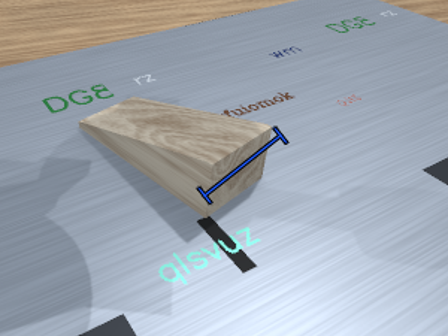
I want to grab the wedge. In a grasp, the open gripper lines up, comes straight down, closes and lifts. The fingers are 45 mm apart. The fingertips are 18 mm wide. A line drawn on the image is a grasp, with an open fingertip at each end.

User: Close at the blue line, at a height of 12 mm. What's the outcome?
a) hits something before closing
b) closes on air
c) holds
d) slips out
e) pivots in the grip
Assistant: c
